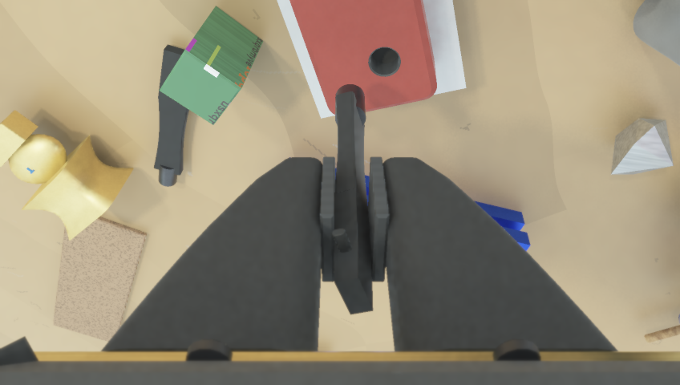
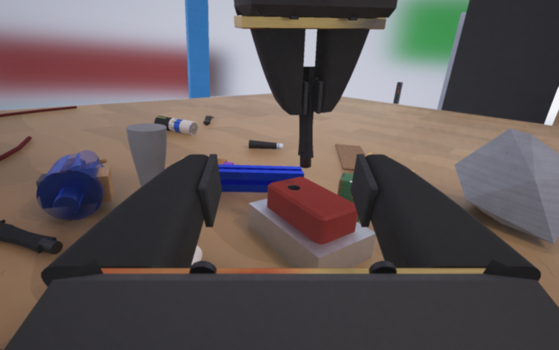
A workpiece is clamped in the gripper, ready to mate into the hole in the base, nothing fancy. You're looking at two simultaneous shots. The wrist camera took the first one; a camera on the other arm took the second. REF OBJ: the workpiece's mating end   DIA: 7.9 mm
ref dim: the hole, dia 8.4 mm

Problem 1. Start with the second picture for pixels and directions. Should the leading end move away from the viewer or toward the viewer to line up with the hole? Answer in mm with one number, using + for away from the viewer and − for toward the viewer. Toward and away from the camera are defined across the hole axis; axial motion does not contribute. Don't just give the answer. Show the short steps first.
The second picture: leading end at (305, 166), hole at (293, 187)
The first picture: leading end at (350, 96), hole at (384, 62)
Let g be the gap along the axis, d the offset away from the second picture's camera, and s the offset to the right in the second picture
s ≈ 6.6 mm
In the second picture it looks 15.4 mm out along the axis: 0.92 g + 0.39 d - 0.01 s = 15.4
In the first picture it looks 9.1 mm out along the axis: 0.45 g + 0.8 d - 0.39 s = 9.1
Solving: g = 14.0 mm, d = 6.7 mm
Answer: -6.7

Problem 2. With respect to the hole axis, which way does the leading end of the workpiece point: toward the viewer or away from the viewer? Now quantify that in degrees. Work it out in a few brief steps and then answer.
If it were straight, the workpiece would be seen about 71° from end-on
It's seen about 70° from end-on
Its rear end leans 71 - 70 = 1° toward the viewer, so its leading end points away from the viewer
Answer: 1 deg away

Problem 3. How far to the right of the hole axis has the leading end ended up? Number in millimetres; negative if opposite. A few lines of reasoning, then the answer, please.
Leading end at (305, 166), hole at (293, 187)
Gap along the axis ≈ 13.9 mm
Pushed straight in, it lands at (303, 184)
Its miss has a component of 9.4 px to the right
Scale that way ≈ 1.43 px/mm
Offset = 9.4 / 1.43 = 6.6 mm
Answer: +6.6

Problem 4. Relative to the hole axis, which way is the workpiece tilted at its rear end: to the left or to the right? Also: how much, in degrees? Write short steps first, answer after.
Leading end at (305, 166)
50 mm back along its center line: (306, 92)
If it were straight, that would be at (313, 92)
The difference has a component of 6.8 px to the left
At about 1.58 px/mm, that's 6.8 / 1.58 = 4.3 mm
Its rear end leans asin(4.3 / 50) = 5° that way, so its leading end points to the right
Answer: 5 deg left
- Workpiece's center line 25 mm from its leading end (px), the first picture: (351, 154)
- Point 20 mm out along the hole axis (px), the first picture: (382, 98)
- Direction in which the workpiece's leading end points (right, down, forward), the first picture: [0.00, -0.68, 0.74]
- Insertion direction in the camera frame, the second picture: [-0.07, 0.93, 0.36]
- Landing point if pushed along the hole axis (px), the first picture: (353, 71)

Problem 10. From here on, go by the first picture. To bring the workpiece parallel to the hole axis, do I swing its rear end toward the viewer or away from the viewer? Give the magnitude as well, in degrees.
1 deg toward

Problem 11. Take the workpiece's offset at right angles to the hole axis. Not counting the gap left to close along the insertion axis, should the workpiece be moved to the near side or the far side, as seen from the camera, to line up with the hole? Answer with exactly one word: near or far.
near

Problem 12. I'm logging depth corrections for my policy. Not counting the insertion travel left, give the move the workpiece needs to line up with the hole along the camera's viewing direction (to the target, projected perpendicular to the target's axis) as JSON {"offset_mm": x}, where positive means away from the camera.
{"offset_mm": -3.7}
